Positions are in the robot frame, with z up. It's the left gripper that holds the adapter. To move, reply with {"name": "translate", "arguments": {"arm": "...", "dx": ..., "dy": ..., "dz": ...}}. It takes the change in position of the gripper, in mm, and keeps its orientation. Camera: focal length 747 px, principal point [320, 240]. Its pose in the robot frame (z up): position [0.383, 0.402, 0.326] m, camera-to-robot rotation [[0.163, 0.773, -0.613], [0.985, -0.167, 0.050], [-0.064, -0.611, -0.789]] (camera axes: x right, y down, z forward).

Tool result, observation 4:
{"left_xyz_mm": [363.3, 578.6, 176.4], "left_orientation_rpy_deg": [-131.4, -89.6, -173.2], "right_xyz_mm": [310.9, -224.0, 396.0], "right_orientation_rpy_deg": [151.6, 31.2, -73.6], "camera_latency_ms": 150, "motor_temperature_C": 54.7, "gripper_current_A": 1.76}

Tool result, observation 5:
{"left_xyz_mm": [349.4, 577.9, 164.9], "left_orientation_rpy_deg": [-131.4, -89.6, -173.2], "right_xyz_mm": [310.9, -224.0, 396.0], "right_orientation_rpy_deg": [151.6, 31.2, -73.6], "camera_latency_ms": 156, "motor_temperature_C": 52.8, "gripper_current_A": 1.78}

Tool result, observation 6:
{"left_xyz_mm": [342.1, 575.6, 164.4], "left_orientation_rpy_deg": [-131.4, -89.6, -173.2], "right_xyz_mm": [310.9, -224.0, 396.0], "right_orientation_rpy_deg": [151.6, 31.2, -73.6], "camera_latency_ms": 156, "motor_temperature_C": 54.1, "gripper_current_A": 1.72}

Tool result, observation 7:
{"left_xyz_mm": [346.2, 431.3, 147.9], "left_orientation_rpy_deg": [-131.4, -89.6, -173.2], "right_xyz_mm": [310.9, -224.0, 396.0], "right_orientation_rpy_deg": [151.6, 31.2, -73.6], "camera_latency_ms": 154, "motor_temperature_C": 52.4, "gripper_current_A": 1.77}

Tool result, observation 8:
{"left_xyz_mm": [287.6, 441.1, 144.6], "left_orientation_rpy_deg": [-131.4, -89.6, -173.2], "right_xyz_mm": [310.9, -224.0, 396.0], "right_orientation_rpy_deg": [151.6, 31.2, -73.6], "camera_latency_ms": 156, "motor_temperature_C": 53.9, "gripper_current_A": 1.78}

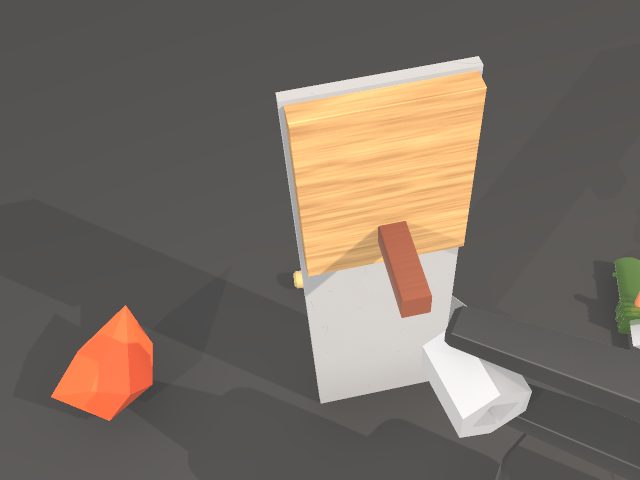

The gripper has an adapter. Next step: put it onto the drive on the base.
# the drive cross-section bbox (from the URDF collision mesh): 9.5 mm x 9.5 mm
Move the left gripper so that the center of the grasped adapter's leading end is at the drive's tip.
{"name": "translate", "arguments": {"arm": "left", "dx": -21.8, "dy": -4.4, "dz": -13.8}}
